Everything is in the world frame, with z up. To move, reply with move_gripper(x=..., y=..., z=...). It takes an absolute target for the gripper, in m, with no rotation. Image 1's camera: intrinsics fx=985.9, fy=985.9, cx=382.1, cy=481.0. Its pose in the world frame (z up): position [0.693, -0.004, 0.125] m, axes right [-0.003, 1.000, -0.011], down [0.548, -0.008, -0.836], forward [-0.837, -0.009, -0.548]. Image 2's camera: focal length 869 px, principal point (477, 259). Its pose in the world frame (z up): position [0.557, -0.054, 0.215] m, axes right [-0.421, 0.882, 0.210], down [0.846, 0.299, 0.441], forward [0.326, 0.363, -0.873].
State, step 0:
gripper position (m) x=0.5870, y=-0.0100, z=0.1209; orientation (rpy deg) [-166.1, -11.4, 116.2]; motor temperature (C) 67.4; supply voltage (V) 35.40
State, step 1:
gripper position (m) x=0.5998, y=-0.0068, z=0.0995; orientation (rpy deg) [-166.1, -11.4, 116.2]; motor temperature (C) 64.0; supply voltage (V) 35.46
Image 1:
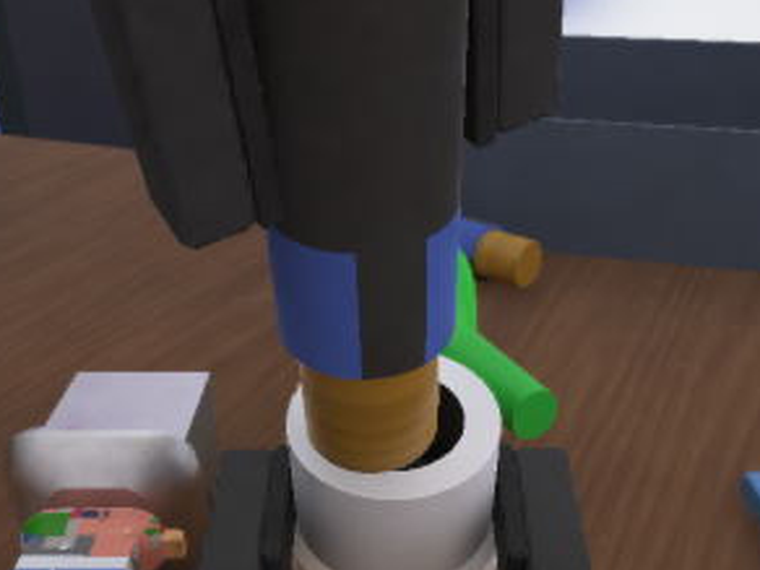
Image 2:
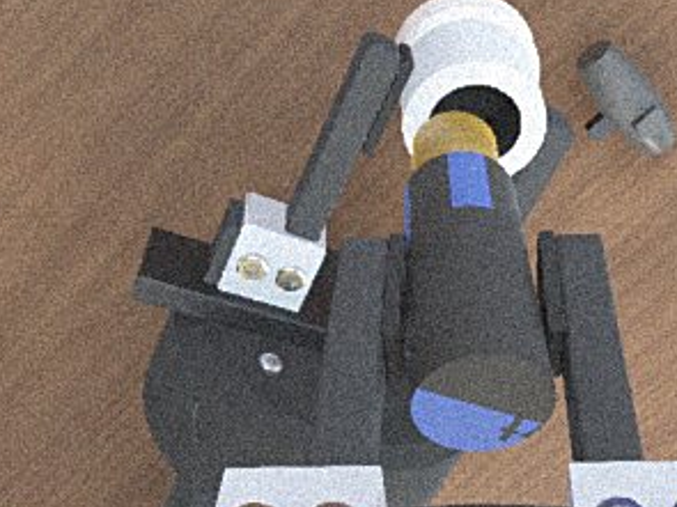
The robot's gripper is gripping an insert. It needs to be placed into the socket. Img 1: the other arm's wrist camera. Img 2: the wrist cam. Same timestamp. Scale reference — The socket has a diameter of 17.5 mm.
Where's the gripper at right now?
x=0.5998, y=-0.0068, z=0.0995

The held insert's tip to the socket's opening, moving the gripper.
move_gripper(x=0.5952, y=-0.0042, z=0.0981)

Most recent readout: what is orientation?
[-166.1, -11.4, 116.2]
